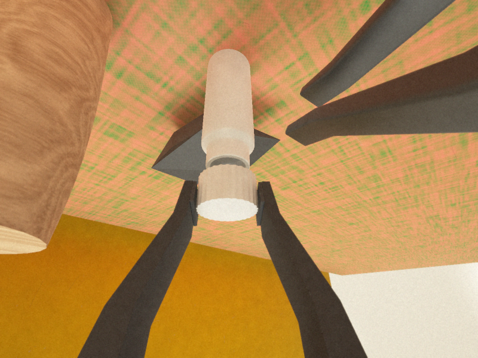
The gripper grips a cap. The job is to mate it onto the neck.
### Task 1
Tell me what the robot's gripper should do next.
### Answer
It's lined up and straight, so slide it straight on.
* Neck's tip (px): (227, 167)
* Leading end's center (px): (227, 180)
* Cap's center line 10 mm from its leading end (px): (227, 196)
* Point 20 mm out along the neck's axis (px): (227, 199)
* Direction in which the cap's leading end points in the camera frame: [-0.02, -0.87, 0.49]
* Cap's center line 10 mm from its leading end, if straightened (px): (227, 196)
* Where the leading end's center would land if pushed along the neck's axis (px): (227, 167)
